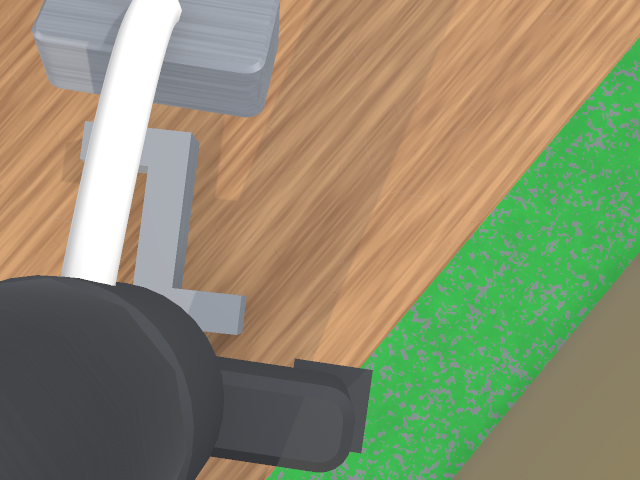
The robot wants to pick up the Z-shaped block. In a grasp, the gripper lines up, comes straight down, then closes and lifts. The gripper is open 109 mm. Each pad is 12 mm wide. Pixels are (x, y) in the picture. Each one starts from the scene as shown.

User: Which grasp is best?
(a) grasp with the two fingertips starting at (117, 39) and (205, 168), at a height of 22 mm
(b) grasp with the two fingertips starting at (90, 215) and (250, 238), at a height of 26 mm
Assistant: (b)

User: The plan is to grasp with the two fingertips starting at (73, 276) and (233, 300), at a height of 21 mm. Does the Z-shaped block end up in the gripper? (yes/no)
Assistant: no

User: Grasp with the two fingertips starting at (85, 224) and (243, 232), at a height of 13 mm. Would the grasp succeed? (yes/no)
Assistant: yes

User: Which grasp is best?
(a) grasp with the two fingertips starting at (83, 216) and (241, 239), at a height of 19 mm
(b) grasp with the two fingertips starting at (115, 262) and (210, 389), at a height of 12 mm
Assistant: (a)

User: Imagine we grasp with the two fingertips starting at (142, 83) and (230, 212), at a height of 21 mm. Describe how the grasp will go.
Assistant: It slips out as the fingers close.

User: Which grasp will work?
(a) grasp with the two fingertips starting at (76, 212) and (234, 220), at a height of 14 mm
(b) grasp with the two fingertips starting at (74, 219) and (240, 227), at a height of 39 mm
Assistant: (a)

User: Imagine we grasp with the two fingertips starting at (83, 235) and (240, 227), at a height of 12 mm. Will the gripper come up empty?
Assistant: No

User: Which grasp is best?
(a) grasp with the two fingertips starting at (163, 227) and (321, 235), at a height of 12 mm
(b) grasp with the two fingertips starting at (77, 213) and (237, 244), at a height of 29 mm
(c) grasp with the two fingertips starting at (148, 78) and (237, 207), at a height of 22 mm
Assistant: (b)
